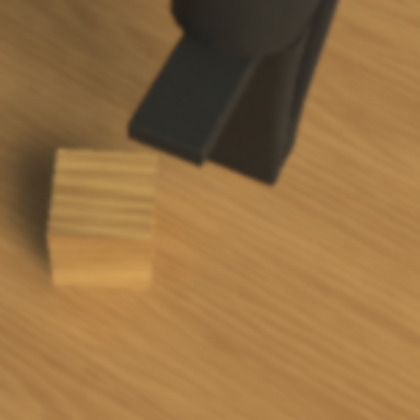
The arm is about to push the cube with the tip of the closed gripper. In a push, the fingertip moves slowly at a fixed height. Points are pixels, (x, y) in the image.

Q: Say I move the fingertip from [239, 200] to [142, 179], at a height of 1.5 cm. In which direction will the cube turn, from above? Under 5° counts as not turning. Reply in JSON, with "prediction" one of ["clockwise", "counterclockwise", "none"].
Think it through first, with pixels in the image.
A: In the image, it goes mostly left.
The center of mass is at [104, 220].
The push's line passes above the center of mass.
Pushing left, above the center of mass, turns it counterclockwise.
Answer: {"prediction": "counterclockwise"}
